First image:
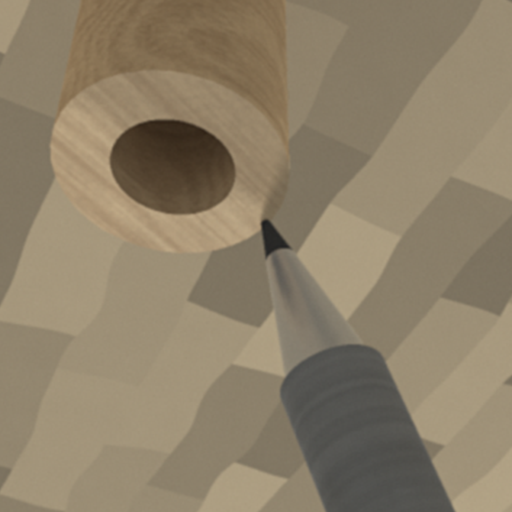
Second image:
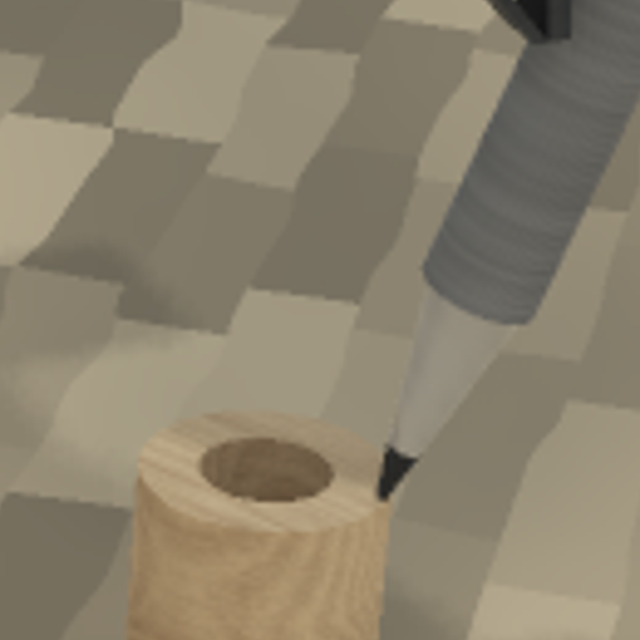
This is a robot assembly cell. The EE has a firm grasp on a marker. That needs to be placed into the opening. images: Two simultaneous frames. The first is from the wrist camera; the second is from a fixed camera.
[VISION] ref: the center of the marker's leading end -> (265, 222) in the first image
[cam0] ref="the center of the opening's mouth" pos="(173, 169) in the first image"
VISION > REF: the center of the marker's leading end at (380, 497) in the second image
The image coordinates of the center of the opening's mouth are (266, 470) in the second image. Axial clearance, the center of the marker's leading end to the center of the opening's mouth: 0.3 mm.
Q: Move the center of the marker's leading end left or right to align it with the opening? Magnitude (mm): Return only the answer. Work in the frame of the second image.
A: 12.1 mm left

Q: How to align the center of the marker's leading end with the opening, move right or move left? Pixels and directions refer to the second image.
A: left

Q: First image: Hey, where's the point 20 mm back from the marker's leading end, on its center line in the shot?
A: (316, 341)

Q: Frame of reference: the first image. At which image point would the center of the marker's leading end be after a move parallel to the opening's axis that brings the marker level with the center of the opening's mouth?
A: (265, 221)

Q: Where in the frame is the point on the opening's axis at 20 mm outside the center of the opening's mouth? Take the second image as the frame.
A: (281, 297)

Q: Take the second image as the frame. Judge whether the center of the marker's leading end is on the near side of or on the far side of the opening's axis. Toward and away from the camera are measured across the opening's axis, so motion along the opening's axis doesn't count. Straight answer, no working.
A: near side

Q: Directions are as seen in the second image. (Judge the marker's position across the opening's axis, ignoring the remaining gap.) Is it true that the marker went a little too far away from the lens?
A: No

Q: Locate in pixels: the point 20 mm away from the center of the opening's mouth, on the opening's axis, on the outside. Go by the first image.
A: (163, 286)

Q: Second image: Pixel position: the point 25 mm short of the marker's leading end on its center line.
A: (475, 297)

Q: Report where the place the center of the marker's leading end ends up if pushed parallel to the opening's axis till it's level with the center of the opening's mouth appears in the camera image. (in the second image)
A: (380, 500)

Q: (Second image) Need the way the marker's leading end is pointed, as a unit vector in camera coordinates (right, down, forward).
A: [-0.39, 0.84, 0.39]

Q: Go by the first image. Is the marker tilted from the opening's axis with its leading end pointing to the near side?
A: yes

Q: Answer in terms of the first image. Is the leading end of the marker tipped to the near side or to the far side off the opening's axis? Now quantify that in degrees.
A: 3.5 degrees to the near side
